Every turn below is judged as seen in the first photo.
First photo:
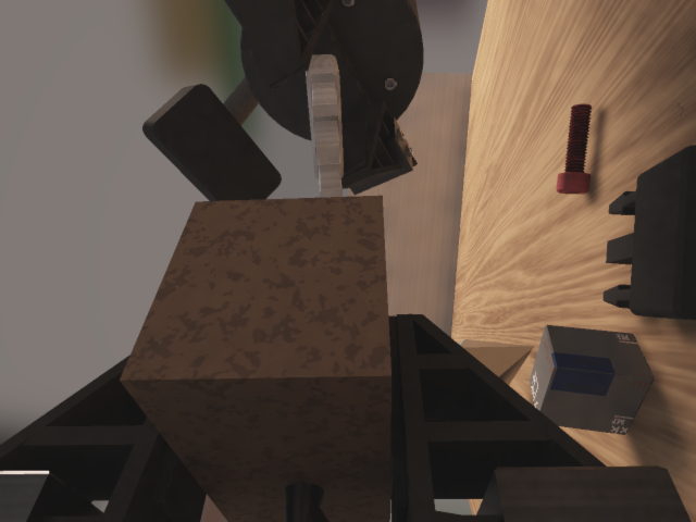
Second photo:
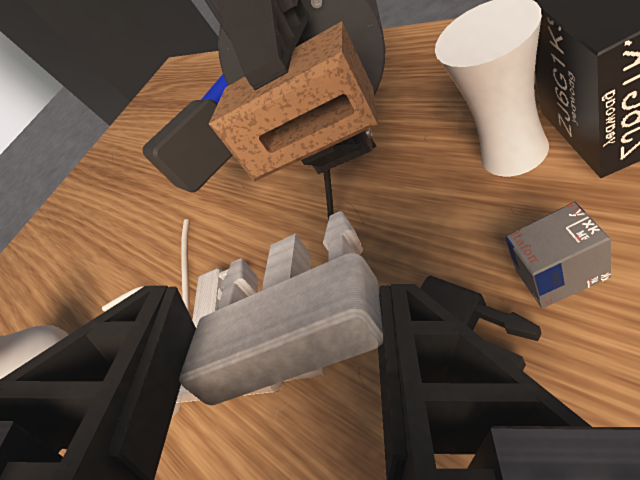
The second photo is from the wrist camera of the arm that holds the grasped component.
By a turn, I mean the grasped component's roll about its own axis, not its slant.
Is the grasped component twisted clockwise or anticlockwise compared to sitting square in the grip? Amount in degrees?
28° clockwise
